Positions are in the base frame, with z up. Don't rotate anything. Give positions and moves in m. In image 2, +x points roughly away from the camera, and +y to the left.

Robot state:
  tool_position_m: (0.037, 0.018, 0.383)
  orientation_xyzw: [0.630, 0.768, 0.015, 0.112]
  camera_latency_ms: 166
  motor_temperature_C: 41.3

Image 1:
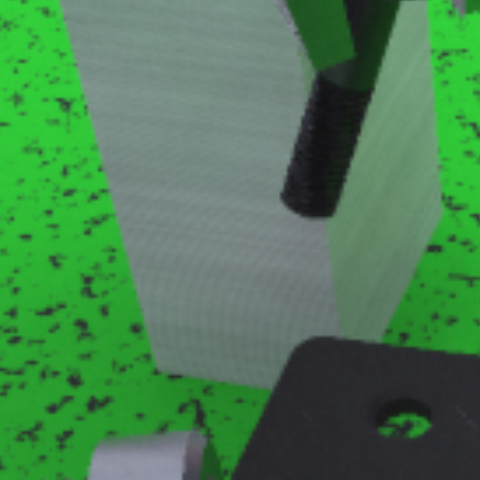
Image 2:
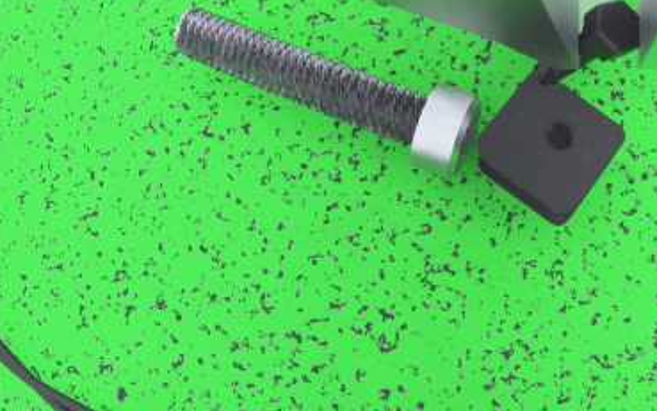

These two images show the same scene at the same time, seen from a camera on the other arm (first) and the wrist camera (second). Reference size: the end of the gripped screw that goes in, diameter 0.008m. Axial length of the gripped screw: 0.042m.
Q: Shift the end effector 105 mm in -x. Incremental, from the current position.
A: (-0.105, 0.000, 0.000)
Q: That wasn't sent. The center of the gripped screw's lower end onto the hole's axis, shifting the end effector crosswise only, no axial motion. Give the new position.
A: (0.031, 0.009, 0.383)
